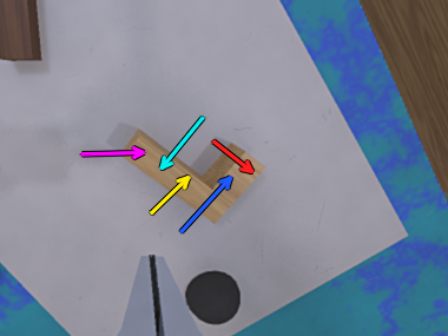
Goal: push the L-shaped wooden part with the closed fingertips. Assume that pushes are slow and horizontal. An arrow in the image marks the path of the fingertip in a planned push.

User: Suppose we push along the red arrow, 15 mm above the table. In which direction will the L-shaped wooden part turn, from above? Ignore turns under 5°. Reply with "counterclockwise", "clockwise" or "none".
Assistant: clockwise
